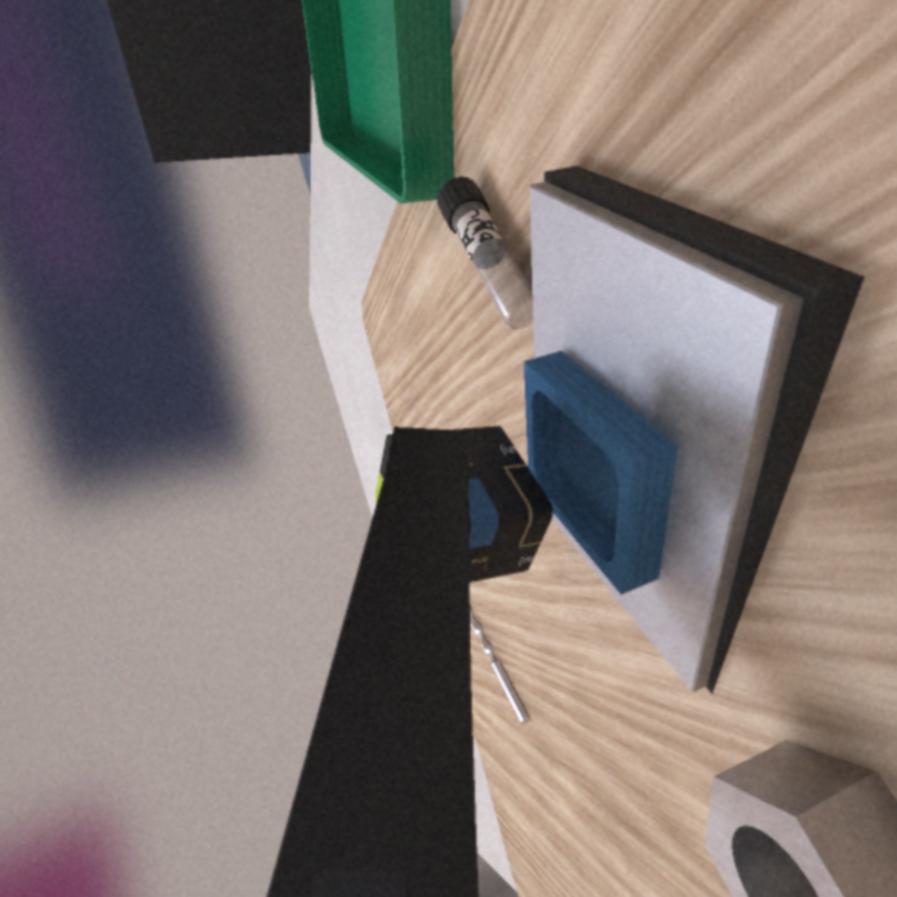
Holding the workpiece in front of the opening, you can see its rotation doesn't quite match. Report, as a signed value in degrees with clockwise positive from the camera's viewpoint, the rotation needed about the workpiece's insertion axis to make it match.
-10 degrees

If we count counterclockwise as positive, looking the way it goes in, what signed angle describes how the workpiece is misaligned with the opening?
-10°

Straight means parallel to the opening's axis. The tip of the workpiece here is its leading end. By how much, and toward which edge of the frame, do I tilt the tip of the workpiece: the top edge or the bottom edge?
10° toward the top edge

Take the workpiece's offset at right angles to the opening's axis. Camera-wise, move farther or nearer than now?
Nearer

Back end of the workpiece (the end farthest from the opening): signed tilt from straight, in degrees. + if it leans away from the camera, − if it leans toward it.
-12°

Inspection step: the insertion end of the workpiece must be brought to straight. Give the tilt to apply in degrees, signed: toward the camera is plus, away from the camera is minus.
12°
